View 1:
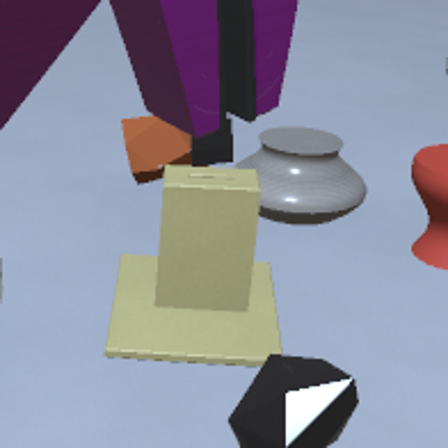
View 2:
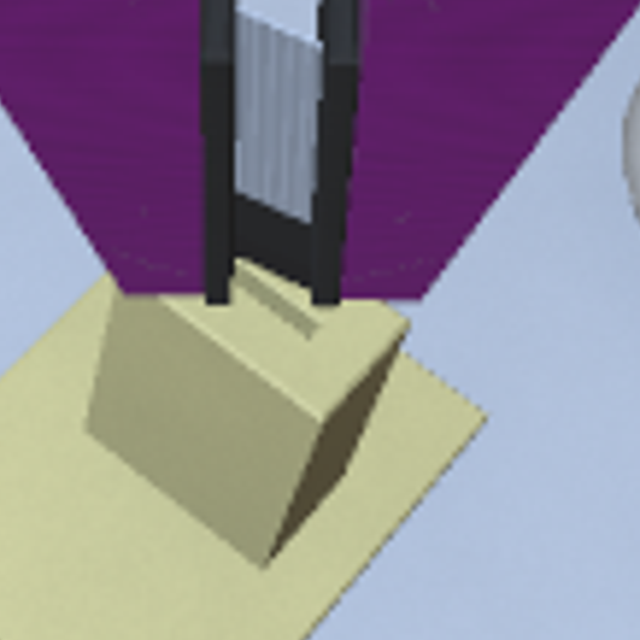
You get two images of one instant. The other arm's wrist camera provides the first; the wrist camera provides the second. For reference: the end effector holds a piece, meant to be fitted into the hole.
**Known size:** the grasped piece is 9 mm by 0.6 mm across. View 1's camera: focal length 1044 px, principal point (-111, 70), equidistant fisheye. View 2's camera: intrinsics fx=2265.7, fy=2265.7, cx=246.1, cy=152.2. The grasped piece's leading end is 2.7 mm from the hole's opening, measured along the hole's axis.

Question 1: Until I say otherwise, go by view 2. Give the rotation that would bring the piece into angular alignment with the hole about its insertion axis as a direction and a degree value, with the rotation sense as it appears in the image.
clockwise 9.5 deg

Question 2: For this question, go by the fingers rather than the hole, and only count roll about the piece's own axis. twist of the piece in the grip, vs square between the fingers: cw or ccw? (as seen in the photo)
cw

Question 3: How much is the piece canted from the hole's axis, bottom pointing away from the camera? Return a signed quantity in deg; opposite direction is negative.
4.5

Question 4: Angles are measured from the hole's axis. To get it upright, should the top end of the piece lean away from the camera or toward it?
away

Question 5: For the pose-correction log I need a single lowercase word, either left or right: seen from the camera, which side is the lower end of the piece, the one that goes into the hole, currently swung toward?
right

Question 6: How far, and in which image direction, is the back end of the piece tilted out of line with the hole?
7.7° to the left

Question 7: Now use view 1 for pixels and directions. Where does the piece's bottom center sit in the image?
(212, 163)

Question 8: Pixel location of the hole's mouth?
(211, 176)

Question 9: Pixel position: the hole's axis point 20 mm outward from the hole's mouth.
(217, 85)

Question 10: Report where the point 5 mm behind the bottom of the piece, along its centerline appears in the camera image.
(211, 142)

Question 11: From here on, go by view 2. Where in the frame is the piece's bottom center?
(275, 271)

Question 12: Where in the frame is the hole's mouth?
(266, 292)

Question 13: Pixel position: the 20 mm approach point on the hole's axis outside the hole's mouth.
(312, 153)

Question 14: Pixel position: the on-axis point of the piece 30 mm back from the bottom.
(284, 56)

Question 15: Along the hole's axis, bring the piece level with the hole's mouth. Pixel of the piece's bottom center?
(270, 289)

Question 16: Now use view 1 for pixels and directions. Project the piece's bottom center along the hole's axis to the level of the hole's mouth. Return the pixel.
(211, 175)

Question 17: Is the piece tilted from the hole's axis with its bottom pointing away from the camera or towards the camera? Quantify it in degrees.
away, 7.2 degrees

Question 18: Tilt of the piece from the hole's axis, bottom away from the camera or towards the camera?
away

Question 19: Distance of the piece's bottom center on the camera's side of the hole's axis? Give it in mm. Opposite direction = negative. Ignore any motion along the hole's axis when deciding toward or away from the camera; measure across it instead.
-0.5

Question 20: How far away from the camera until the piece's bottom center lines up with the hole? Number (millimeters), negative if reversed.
-0.5
